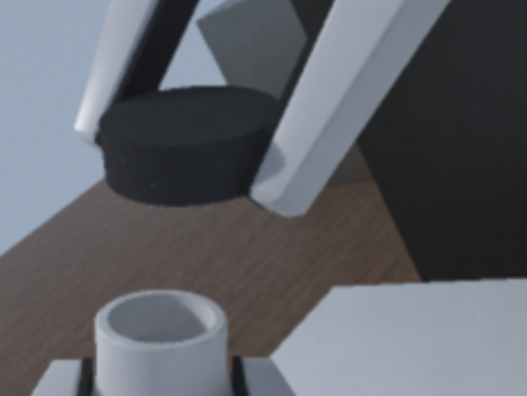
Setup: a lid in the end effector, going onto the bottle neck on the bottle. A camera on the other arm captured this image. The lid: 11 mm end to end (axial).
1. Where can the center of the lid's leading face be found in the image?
[193, 169]
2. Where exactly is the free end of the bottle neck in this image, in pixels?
[160, 317]
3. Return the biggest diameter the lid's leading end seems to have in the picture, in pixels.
178
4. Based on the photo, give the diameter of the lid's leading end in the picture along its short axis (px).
67
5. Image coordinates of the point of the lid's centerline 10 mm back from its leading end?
[189, 118]
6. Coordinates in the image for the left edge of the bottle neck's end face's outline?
[97, 317]
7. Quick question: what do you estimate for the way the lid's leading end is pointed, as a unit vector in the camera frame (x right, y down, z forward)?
[0.11, 0.87, 0.47]
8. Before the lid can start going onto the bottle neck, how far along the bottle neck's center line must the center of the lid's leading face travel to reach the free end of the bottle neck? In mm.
31.5 mm
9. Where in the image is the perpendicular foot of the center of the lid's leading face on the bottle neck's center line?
[158, 168]
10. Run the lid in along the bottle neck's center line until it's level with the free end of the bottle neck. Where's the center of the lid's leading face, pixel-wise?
[193, 319]
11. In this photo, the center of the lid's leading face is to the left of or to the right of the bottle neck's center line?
right
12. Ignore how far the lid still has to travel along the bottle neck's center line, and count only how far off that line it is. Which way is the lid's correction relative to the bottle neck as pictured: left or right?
Left
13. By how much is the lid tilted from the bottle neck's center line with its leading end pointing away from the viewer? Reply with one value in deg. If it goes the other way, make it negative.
5
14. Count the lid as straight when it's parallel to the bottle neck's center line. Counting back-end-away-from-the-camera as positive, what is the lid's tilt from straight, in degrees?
-5 degrees
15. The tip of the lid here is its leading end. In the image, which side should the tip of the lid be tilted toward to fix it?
Left
